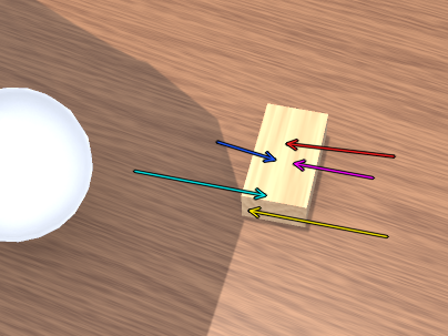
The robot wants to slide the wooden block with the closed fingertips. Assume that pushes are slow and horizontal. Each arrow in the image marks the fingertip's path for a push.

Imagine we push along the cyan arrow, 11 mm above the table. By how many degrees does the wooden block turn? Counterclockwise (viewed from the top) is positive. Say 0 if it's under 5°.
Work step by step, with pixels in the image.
The push goes from (134, 171) to (264, 195).
In the image, it goes mostly right.
The center of mass is at (285, 163). Projected to the push's height, it's at (286, 158).
The push's line passes below the center of mass.
Pushing right, below the center of mass, turns it counterclockwise.
Answer: 23
